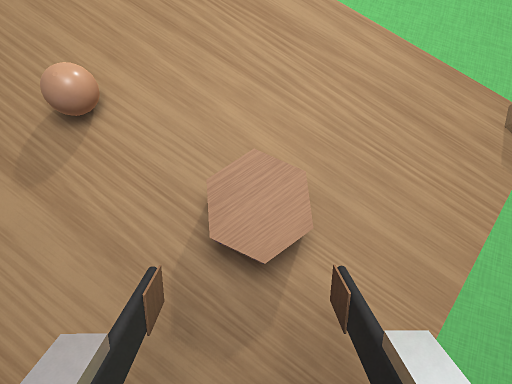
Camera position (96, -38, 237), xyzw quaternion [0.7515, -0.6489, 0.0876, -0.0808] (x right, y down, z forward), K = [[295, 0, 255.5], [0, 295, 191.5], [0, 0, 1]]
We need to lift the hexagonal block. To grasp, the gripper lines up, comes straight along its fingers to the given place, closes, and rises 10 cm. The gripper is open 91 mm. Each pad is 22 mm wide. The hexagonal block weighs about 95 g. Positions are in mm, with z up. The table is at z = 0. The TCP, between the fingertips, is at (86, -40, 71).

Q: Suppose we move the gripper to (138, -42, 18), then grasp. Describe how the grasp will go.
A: It's held firmly, and lifts cleanly.

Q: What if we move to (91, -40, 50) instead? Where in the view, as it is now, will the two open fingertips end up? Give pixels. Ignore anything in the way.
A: (174, 271) and (322, 270)

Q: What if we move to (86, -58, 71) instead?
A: (196, 287) and (364, 286)
